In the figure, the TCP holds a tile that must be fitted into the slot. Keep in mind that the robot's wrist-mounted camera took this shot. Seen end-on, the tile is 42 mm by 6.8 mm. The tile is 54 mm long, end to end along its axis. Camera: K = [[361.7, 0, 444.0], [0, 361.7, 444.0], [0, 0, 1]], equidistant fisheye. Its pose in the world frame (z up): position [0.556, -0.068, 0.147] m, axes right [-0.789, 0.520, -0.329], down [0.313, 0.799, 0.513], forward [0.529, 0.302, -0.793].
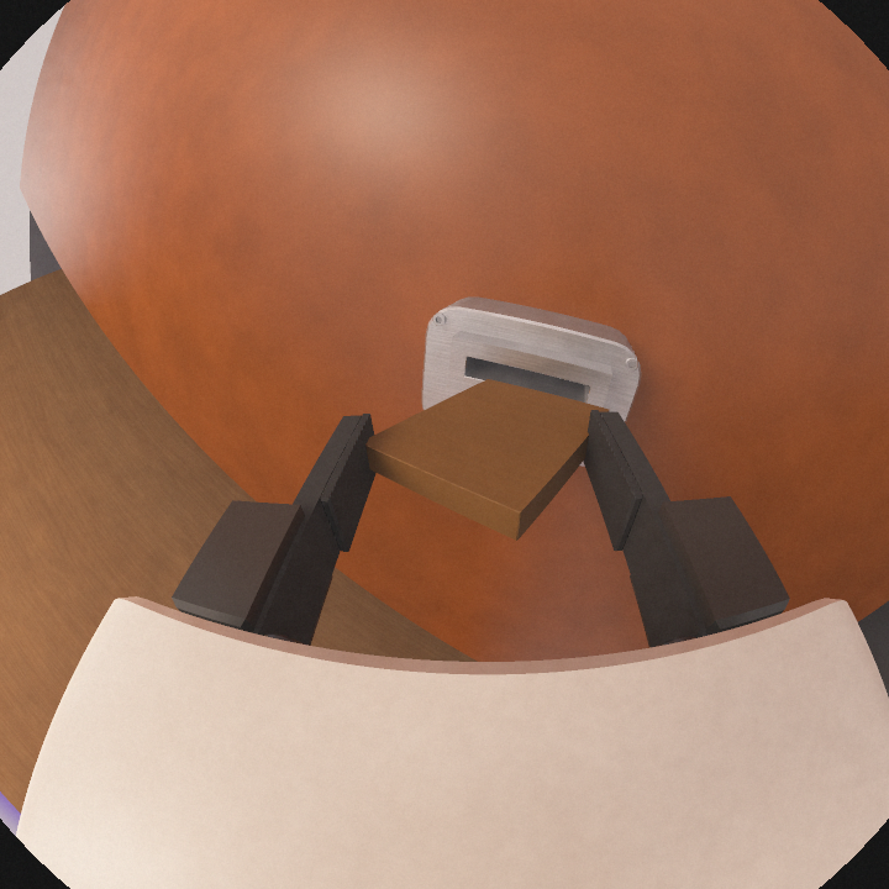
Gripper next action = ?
Tilt the tile's back end 20° right, pivoting on its leading end. Twist it 9° clockwise, as seen from its back end. Move the tile 7.5 mm left and 1.6 mm towards the camera. Then slide it straight in.
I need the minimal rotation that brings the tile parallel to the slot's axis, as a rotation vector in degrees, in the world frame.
[-12, -16, 0]
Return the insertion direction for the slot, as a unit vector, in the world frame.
[0.00, 0.00, -1.00]
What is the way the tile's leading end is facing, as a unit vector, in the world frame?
[-0.27, 0.21, -0.94]
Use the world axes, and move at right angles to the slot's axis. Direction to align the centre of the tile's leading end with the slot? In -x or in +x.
+x
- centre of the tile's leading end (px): [544, 402]
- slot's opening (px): [526, 380]
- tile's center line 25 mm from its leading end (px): [503, 432]
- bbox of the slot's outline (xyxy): [464, 356, 590, 406]
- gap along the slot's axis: 9.0 mm
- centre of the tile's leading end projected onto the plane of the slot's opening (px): [546, 391]
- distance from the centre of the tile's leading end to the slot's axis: 7.7 mm
